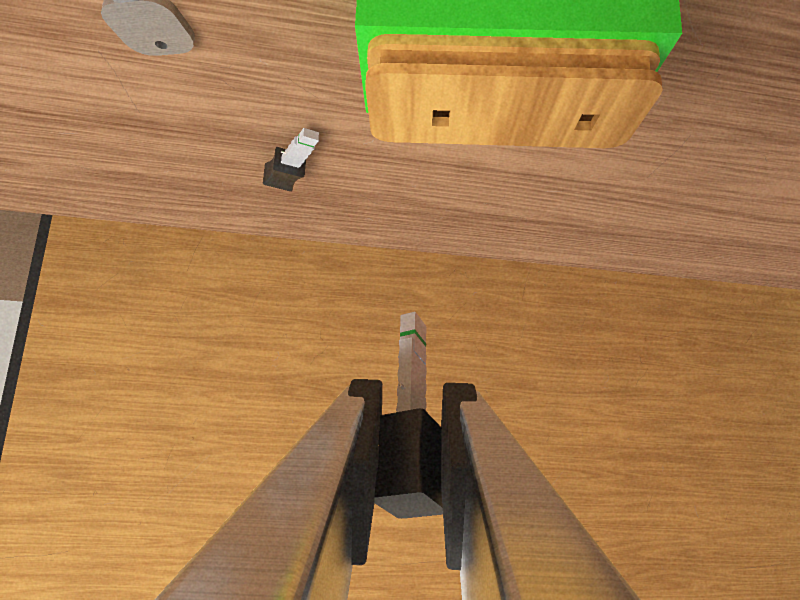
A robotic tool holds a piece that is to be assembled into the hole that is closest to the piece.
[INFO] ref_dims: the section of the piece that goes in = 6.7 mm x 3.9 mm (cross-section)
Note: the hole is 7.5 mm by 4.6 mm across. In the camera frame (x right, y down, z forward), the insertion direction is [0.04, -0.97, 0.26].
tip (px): (413, 320)
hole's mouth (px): (441, 118)
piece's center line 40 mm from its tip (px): (410, 482)
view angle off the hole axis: 58 deg
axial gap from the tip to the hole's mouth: 54 mm
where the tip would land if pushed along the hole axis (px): (420, 124)
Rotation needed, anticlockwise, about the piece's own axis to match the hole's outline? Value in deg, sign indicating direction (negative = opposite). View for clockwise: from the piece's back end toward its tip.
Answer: -25
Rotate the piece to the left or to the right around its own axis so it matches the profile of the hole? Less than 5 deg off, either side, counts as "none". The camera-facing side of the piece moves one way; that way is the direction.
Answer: right
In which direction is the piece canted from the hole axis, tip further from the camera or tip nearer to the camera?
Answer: further
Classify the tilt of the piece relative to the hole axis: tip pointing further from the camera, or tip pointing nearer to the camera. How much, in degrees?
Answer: further, 21 deg
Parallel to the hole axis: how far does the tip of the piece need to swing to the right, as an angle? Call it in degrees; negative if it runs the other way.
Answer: +1
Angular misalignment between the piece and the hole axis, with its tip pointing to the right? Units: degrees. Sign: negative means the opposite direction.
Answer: -1
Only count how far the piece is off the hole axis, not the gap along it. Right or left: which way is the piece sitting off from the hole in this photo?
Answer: left
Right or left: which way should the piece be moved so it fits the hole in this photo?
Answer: right
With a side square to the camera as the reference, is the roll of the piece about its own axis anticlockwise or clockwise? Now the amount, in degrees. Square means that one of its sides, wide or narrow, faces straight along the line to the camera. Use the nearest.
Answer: anticlockwise, 25 deg
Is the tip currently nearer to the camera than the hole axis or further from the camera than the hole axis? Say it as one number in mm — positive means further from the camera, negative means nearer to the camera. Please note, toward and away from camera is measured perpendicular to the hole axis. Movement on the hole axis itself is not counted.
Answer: +3
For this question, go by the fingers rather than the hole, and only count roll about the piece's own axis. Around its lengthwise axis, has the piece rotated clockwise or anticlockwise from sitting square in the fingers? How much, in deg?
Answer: anticlockwise, 25 deg
